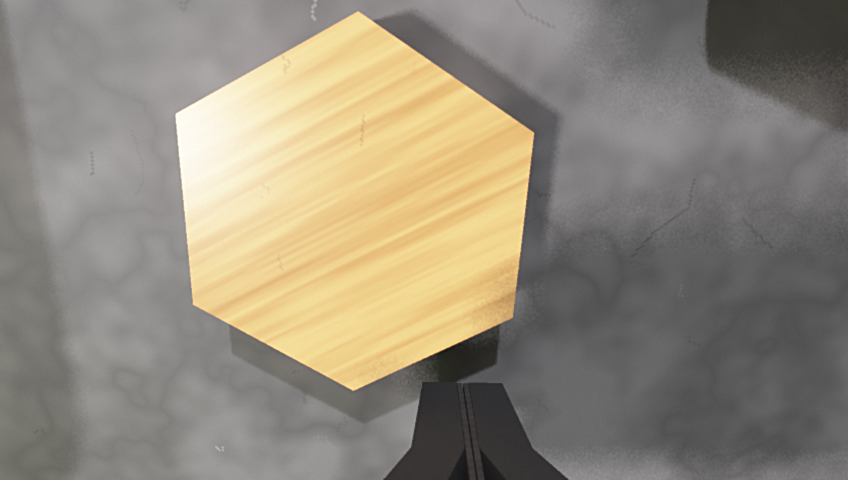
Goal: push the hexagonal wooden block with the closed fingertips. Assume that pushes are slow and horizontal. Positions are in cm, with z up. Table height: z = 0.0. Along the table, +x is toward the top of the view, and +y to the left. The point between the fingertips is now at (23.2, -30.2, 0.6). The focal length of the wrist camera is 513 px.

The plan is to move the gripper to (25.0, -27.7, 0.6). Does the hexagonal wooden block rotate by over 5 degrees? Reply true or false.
true

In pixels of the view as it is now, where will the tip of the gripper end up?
(327, 320)

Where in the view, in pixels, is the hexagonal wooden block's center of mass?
(360, 211)

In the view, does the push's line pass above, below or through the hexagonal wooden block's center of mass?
Below it

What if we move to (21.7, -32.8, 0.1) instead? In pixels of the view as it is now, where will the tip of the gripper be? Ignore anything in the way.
(580, 450)
